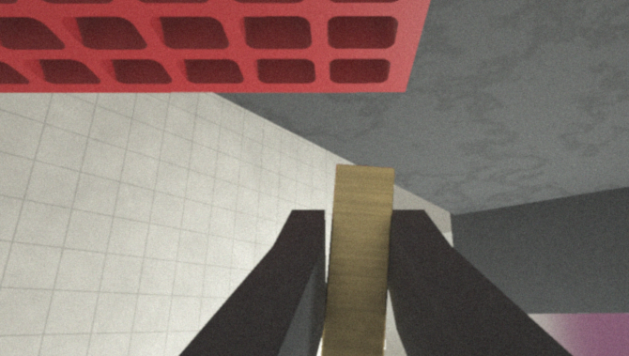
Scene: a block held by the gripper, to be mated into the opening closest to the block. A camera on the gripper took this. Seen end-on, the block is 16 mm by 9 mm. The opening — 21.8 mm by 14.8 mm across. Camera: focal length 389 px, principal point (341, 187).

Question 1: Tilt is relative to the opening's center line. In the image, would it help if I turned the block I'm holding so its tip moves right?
No
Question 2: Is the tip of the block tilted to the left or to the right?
The tip is tilted to the right.
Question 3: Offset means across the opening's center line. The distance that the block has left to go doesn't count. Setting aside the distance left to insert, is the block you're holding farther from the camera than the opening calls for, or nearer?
Farther
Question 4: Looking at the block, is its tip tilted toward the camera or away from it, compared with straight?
toward
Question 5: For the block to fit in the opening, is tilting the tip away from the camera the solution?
Yes
